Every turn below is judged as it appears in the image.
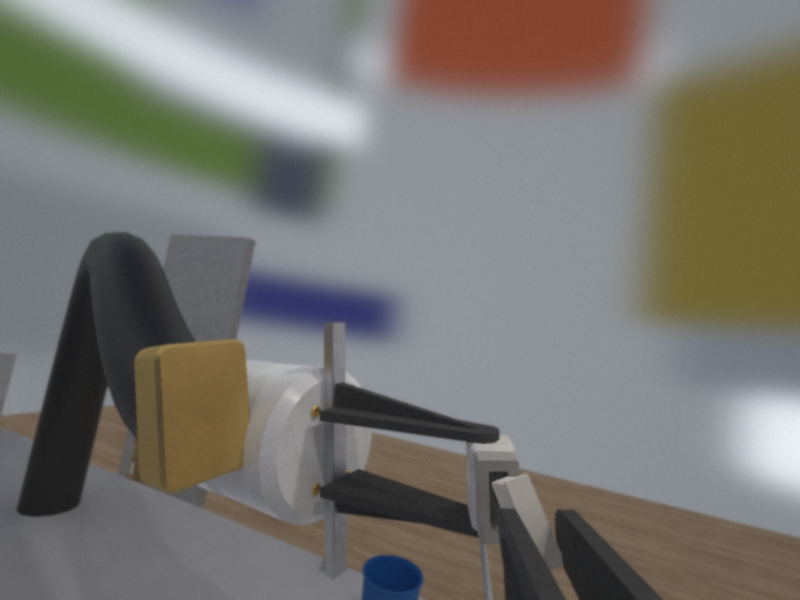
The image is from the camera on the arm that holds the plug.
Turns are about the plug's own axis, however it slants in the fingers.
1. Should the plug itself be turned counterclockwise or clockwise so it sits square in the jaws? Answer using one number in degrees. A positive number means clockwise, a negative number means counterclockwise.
18.6
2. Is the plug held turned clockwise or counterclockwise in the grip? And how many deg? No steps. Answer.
counterclockwise, 18.6°
